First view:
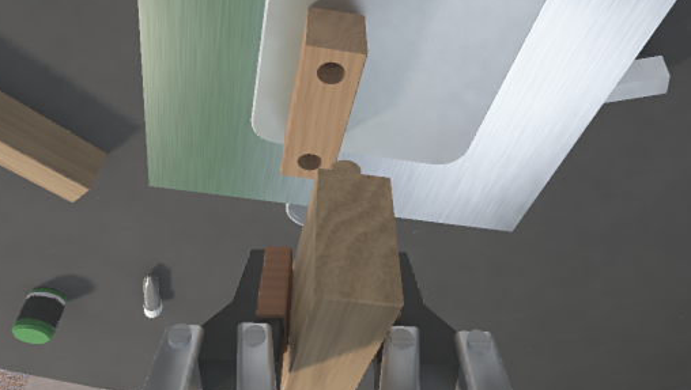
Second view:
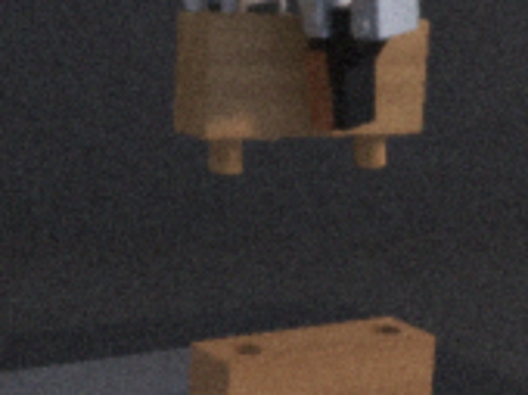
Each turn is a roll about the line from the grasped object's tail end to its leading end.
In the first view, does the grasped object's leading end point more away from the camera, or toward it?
Away
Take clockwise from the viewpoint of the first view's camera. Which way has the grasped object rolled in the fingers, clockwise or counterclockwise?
Clockwise
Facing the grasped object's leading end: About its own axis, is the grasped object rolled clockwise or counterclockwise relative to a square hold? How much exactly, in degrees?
Counterclockwise, 10.1°
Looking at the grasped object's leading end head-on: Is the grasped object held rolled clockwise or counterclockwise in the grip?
Counterclockwise
